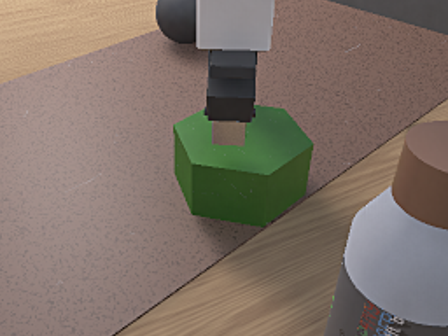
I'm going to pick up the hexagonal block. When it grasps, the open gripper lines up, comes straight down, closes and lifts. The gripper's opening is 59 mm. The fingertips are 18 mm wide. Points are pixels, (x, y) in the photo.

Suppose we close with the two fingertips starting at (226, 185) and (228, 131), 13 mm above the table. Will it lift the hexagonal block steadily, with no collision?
No
